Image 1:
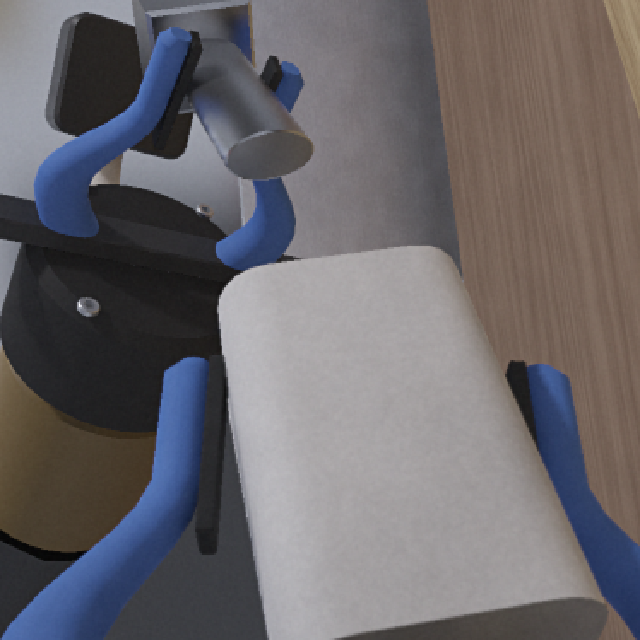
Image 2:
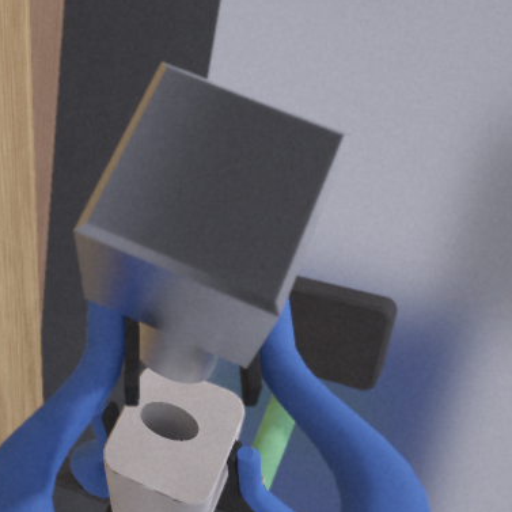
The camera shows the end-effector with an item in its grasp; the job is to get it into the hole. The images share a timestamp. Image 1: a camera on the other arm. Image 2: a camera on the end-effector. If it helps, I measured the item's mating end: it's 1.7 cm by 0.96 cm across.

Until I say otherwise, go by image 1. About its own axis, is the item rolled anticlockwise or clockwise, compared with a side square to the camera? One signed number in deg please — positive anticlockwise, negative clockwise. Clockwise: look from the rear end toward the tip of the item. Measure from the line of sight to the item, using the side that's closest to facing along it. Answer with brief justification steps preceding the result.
Across its tip, its midline runs from (226, 163) to (313, 148)
Square to the camera, that would run from (233, 182) to (308, 129)
So it's rolled about 28° anticlockwise
Final answer: 28

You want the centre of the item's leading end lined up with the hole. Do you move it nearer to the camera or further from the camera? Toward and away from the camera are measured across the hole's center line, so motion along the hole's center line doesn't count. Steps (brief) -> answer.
Image 1: tip at (270, 156), hole at (355, 336)
Image 2: tip at (173, 357), hole at (169, 421)
Let g be the gap along the axis, d the offset away from image 1's camera, and s the offset to the right in image 1
s ≈ -4.7 mm
In image 1 it looks 36.3 mm out along the axis: 0.73 g - 0.68 d - 0.02 s = 36.3
In image 2 it looks 0.3 mm across the axis (right is positive): -0.55 d - 0.84 s = 0.3
Solving: g = 55.8 mm, d = 6.6 mm
Final answer: Nearer

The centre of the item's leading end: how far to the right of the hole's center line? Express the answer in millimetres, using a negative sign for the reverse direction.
-4.7

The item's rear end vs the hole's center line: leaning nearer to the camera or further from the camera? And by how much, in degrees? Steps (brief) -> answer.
Tip at (270, 156)
50 mm back along its center line: (210, 67)
If it were straight, that would be at (233, 24)
The difference has a component of 32.0 px further from the camera
At about 4.24 px/mm, that's 32.0 / 4.24 = 7.5 mm
Its rear end leans asin(7.5 / 50) = 9° that way, so its tip points nearer to the camera
Final answer: 9° further

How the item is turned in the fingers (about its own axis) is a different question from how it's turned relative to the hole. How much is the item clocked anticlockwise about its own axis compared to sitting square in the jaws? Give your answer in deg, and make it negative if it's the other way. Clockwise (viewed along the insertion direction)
-24

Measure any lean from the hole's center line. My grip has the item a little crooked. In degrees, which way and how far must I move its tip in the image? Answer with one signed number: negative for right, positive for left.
9°

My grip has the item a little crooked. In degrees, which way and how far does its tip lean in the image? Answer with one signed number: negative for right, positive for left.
-9°

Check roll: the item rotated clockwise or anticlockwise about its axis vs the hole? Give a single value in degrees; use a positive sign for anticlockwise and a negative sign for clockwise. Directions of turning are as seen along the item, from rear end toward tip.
1
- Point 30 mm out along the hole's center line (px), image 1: (314, 205)
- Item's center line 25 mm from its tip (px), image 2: (182, 323)
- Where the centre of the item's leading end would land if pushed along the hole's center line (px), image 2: (168, 449)
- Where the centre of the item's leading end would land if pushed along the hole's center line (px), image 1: (331, 376)

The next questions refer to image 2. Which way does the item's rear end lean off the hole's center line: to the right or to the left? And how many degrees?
3° right

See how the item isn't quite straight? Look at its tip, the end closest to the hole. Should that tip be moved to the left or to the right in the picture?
Right
